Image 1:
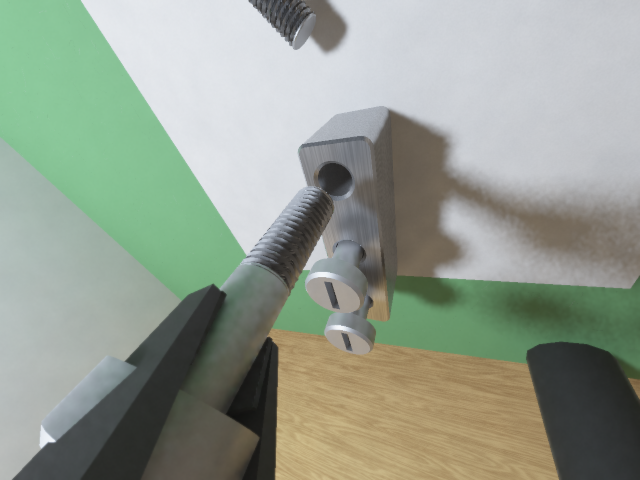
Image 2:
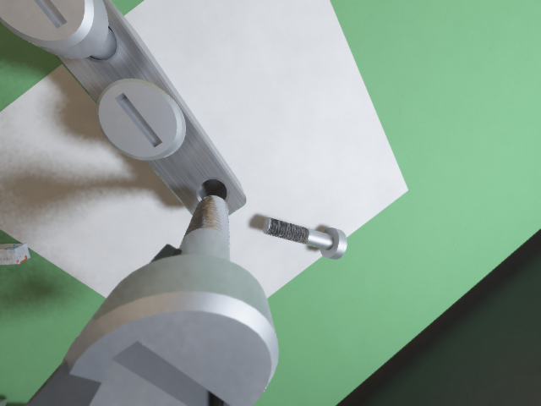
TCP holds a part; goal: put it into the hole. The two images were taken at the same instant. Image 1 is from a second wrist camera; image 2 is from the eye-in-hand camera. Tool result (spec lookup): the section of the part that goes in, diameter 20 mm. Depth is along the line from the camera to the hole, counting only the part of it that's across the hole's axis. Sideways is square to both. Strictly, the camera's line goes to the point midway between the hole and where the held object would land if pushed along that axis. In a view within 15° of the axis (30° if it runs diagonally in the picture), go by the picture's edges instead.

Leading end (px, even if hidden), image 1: (315, 203)
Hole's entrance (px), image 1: (333, 182)
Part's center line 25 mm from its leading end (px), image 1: (293, 236)
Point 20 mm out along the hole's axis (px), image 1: (321, 200)
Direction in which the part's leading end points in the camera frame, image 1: [0.34, -0.64, 0.69]
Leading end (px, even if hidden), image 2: (212, 209)
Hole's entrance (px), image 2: (213, 193)
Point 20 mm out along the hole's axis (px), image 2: (211, 200)
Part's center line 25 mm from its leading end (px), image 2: (210, 225)
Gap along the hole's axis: 29.6 mm
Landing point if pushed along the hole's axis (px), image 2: (215, 197)
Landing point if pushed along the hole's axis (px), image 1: (334, 175)
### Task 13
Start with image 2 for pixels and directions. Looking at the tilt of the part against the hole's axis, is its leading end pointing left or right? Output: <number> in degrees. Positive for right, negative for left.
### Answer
0
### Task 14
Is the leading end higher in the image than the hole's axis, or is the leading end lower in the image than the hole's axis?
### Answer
Lower
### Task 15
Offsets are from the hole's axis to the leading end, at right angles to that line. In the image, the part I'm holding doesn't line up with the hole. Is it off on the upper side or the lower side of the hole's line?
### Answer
lower
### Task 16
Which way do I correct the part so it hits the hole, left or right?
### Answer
left
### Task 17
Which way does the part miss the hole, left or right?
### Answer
right
